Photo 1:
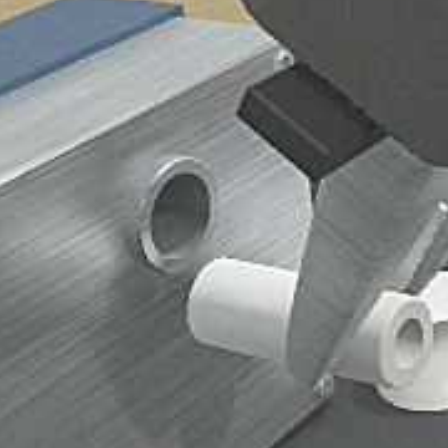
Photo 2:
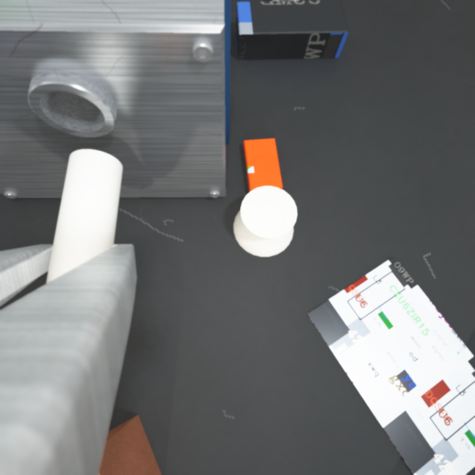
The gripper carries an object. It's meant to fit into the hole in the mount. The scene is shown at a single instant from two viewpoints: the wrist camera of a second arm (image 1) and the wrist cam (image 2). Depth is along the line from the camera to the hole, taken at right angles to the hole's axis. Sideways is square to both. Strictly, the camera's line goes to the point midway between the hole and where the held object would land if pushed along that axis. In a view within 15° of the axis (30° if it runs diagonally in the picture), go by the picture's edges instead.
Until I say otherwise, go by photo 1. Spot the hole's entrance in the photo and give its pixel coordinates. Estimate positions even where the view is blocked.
[181, 215]

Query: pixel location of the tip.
[217, 300]

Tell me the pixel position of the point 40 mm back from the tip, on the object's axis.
[377, 336]

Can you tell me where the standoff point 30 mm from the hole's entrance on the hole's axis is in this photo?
[298, 239]

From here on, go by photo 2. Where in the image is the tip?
[96, 164]

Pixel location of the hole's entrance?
[73, 113]

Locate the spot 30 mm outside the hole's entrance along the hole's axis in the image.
[57, 205]

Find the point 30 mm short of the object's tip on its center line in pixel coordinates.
[84, 245]

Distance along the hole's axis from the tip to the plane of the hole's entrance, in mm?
6.1 mm

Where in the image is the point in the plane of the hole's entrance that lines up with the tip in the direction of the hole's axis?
[99, 149]

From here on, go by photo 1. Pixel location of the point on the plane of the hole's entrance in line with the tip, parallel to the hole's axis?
[194, 295]

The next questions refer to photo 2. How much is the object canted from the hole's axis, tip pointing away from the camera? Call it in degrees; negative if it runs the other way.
0

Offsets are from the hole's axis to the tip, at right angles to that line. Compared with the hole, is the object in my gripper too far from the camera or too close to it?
It's too far from the camera.

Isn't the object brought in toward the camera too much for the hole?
No

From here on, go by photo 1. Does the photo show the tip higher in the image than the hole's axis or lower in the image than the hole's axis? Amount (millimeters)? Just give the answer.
Lower, 14.7 mm

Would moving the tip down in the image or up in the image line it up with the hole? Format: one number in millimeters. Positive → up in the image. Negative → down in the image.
14.7
